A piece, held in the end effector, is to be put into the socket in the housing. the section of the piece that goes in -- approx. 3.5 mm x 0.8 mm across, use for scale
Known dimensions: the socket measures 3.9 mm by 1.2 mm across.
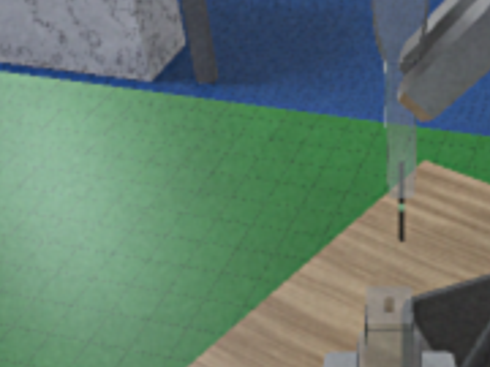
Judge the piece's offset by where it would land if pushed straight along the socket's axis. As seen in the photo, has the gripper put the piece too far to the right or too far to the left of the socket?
It has put it too far to the right.

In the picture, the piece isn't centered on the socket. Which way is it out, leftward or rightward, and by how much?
Rightward, 1.8 mm

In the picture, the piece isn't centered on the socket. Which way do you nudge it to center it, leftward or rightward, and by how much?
Leftward, 1.8 mm
